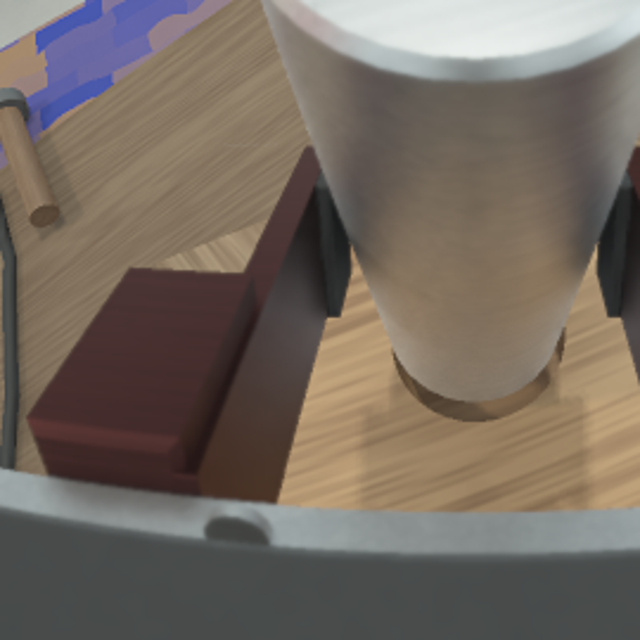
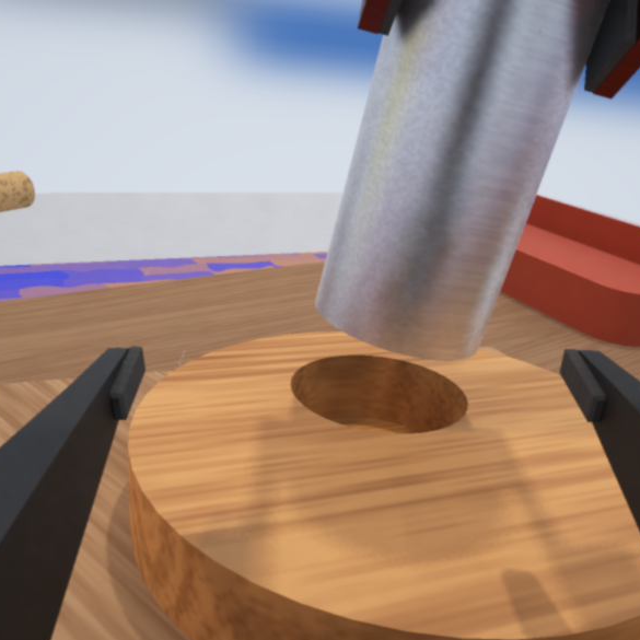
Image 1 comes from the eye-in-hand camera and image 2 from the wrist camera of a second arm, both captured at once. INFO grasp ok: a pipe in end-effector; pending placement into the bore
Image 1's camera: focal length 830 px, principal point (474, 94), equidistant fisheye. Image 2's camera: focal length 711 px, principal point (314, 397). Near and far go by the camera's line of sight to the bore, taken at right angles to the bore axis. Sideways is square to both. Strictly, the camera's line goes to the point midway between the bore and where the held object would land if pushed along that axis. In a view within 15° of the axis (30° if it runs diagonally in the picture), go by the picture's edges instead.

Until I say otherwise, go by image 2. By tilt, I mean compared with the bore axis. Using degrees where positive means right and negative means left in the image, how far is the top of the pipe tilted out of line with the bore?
8°
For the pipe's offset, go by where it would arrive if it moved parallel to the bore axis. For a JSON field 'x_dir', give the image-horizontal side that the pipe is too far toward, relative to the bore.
right
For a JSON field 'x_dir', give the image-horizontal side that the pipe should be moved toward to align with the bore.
left
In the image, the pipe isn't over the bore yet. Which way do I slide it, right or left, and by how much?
Left, 1.9 mm
